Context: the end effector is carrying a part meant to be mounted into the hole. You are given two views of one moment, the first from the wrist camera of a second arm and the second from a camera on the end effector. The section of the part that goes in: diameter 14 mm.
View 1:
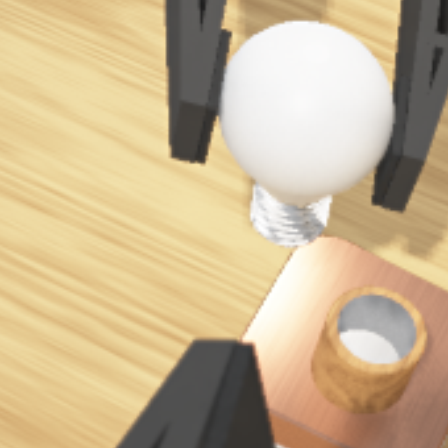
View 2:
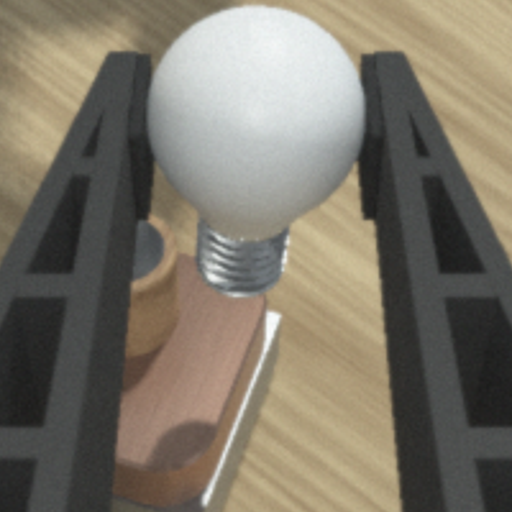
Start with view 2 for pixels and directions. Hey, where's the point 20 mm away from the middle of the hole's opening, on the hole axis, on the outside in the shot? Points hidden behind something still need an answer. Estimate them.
x=110, y=164
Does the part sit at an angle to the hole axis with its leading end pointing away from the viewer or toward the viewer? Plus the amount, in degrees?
away, 1°
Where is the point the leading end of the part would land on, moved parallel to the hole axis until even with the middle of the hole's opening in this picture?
x=239, y=310
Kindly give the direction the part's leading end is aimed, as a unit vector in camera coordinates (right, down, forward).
[-0.08, 0.73, 0.68]
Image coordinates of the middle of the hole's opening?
x=119, y=249
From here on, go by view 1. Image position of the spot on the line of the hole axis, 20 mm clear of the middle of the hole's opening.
x=400, y=274
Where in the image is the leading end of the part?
x=288, y=219
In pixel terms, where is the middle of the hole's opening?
x=377, y=328
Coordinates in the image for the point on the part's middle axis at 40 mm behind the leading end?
x=312, y=77
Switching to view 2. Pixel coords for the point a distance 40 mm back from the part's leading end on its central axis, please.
x=261, y=67
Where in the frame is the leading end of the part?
x=239, y=265
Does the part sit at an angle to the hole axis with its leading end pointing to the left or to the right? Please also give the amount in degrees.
left, 4°
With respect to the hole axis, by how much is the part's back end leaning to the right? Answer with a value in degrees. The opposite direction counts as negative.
4
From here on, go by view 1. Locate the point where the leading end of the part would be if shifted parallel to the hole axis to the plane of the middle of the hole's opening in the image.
x=279, y=251
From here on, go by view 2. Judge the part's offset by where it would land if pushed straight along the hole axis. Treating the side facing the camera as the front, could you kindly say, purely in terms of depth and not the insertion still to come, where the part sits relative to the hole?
In front of it
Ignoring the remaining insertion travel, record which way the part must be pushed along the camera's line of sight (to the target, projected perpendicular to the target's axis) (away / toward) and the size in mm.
Away, 15 mm
